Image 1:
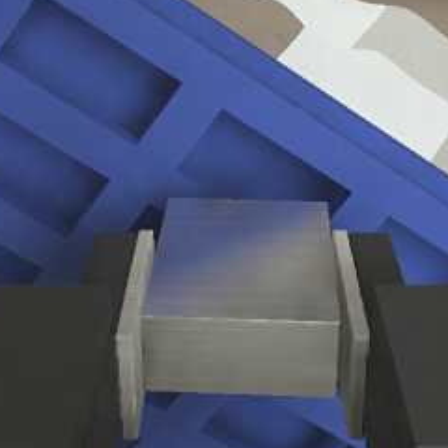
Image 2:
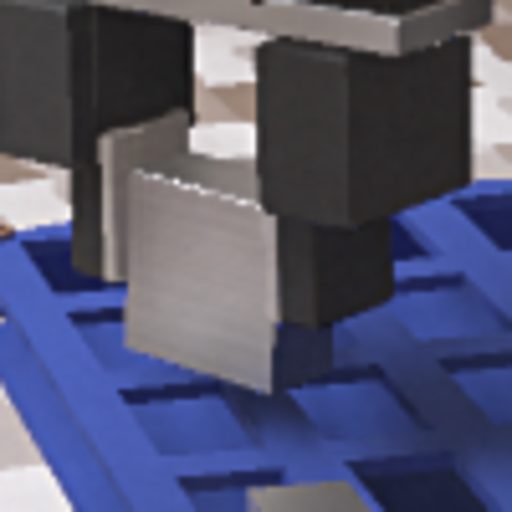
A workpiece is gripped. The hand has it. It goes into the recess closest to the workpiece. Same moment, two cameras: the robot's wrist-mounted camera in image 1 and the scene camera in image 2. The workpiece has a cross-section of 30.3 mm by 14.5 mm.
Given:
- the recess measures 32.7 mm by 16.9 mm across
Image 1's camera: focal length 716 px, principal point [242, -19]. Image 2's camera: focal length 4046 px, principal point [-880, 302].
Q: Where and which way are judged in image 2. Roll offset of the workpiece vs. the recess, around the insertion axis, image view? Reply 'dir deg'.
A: ccw 35
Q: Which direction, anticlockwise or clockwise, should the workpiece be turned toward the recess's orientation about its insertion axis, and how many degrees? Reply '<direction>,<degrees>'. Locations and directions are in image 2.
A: clockwise,35
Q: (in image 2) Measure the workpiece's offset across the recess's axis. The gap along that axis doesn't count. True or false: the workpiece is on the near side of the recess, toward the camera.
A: False
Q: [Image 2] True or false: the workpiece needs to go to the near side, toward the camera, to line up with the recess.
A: True
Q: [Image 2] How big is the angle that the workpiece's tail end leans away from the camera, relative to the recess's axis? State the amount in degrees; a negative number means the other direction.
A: -1
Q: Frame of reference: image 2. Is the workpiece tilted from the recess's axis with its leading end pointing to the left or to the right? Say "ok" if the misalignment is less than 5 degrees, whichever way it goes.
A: ok
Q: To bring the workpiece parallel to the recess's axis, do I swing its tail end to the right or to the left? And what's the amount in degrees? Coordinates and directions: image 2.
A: 3 degrees left
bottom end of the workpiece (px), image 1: [247, 231]
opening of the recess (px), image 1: [264, 181]
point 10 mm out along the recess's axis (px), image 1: [265, 209]
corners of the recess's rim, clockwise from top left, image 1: [222, 108], [352, 192], [303, 250], [174, 170]
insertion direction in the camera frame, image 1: [0.00, -0.28, 0.96]
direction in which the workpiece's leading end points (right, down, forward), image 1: [0.04, -0.30, 0.95]
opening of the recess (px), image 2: [190, 417]
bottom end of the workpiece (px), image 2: [227, 360]
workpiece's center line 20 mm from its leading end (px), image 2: [230, 244]
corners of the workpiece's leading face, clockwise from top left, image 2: [125, 348], [186, 327], [332, 373], [271, 395]
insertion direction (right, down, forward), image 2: [0.11, 0.95, 0.30]
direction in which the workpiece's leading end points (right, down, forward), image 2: [0.07, 0.94, 0.33]
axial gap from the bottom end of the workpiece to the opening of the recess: 9.1 mm
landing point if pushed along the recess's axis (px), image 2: [229, 413]
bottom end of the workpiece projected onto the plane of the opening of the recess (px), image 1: [247, 204]
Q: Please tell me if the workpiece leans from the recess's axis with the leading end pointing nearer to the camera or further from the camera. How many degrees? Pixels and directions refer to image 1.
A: 1 degree nearer
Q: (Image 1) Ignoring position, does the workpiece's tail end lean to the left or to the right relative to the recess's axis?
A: left
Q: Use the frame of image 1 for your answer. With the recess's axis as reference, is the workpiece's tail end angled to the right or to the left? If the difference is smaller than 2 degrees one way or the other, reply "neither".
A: left
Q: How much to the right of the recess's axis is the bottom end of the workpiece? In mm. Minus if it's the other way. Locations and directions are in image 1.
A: -3.7
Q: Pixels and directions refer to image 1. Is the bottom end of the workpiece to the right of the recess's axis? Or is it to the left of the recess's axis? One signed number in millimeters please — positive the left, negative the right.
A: 3.7
